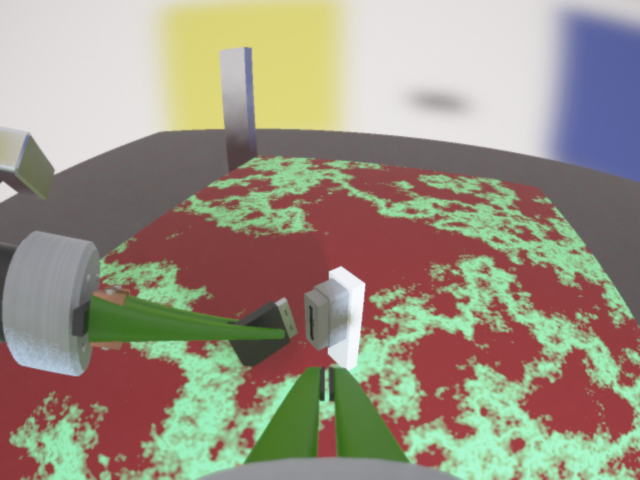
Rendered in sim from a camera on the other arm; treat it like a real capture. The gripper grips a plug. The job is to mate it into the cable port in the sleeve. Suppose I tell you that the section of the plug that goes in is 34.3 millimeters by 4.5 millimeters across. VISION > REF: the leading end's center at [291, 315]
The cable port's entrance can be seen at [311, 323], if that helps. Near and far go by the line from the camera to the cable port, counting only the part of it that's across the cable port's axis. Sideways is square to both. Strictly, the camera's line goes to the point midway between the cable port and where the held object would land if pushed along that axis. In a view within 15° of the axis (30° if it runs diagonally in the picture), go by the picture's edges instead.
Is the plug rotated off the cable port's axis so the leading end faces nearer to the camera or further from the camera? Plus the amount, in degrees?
5° nearer
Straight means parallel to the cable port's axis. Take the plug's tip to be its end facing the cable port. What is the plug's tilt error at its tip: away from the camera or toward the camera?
The tip is off by 5° toward the camera.
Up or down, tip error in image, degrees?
Up 8°
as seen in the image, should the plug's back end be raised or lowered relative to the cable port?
it should be raised.
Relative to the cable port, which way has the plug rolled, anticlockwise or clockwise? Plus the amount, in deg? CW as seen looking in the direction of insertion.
4° anticlockwise
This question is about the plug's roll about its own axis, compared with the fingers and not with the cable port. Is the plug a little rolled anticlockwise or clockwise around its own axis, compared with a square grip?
clockwise
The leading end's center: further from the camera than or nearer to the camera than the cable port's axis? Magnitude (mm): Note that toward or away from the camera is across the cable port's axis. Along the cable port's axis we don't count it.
5 mm nearer
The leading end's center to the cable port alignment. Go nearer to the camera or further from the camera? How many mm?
5 mm further
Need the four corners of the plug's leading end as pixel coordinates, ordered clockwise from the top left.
[283, 296], [287, 299], [298, 333], [294, 330]
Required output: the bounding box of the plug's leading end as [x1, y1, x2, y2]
[283, 296, 298, 333]
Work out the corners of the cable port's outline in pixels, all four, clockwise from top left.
[309, 304], [313, 307], [313, 341], [310, 337]
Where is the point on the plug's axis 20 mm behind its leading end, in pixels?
[267, 331]
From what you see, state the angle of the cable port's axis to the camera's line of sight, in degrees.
67
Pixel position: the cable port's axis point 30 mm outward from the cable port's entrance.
[275, 340]
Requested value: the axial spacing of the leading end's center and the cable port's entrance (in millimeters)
14
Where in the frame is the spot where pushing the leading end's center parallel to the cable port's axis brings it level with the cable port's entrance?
[307, 308]
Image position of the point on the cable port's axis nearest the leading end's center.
[295, 331]
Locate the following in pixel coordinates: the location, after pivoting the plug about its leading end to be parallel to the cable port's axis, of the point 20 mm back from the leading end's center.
[266, 327]
